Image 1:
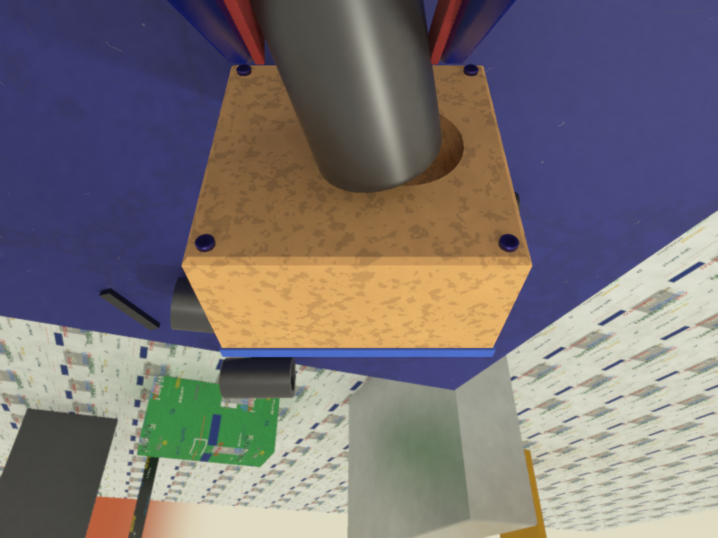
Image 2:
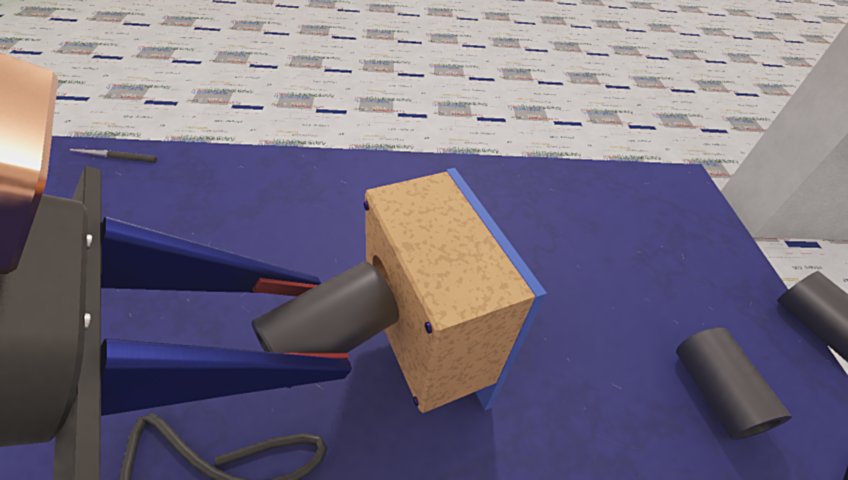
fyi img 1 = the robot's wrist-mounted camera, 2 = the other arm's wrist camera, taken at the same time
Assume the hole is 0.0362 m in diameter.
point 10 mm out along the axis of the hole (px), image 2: (366,292)
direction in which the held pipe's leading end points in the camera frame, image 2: [0.79, -0.43, 0.44]
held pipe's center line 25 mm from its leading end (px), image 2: (336,316)
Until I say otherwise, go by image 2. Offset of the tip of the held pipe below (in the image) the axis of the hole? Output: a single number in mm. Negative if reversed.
1.9
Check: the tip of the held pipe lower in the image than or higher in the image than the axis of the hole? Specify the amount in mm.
1.9 mm lower
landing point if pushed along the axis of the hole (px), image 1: (377,161)
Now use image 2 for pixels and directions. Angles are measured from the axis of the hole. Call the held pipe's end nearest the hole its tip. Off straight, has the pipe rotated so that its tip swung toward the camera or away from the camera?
Away from the camera
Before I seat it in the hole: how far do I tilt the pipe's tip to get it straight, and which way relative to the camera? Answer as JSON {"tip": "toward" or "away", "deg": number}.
{"tip": "toward", "deg": 7}
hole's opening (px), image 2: (383,287)
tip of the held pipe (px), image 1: (378,146)
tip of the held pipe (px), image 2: (379,292)
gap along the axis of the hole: 5.7 mm
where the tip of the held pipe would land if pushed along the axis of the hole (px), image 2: (389,289)
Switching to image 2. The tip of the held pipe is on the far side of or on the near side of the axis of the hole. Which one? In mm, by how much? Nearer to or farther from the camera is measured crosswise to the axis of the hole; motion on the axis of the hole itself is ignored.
11.3 mm to the near side
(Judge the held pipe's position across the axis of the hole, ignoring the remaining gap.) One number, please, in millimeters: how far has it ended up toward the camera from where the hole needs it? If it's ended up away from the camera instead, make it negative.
+11.3 mm
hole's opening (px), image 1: (403,142)
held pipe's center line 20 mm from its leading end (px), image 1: (361,84)
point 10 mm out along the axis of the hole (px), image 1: (405,114)
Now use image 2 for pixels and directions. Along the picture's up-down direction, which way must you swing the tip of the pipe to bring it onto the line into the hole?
Downward
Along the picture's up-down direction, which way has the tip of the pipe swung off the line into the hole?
Upward
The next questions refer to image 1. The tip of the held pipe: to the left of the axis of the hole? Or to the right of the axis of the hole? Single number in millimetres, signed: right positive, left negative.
-7.1
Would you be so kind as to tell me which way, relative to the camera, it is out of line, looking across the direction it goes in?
Toward the camera
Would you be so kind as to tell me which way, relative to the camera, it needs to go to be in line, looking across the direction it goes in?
Away from the camera
